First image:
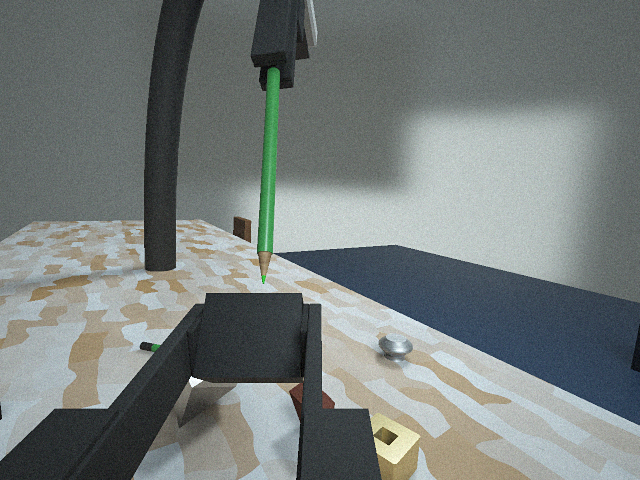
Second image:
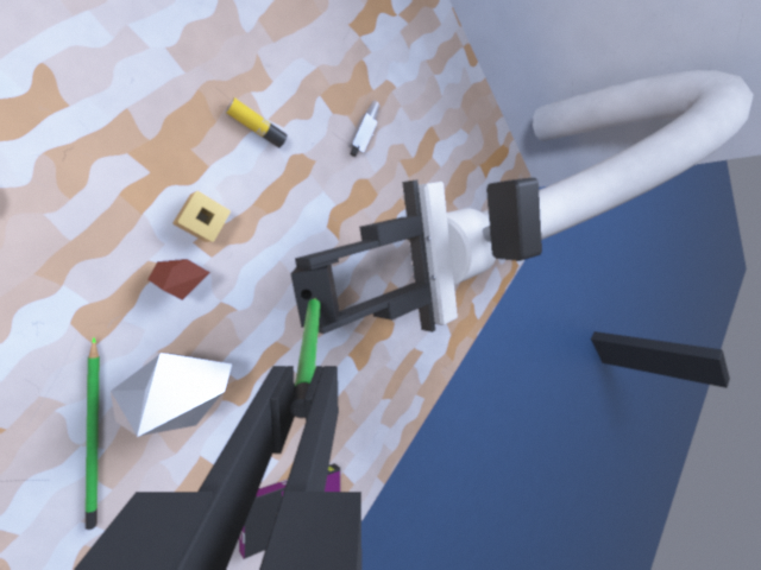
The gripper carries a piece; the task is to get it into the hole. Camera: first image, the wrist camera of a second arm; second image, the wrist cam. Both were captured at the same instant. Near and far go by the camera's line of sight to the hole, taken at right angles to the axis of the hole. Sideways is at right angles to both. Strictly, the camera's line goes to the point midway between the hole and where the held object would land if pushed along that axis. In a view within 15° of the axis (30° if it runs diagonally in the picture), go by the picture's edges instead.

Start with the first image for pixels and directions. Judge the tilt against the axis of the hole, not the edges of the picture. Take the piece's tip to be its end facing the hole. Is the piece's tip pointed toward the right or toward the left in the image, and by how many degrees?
Toward the right, 2°

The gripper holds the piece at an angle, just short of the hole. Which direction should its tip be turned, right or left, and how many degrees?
Left, 2 degrees

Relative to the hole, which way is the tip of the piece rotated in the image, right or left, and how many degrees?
Right, 2 degrees

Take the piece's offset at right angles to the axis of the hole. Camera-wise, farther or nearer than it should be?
Nearer

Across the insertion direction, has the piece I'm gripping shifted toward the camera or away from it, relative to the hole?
It has shifted toward the camera.

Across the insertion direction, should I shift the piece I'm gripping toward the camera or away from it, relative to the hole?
I should shift it away from the camera.

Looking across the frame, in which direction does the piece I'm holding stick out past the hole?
To the left.

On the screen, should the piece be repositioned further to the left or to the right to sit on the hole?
It should be repositioned further to the right.

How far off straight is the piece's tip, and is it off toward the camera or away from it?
5°, away from the camera

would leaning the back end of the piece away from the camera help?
yes

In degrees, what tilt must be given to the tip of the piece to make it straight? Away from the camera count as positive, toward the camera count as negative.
-5°
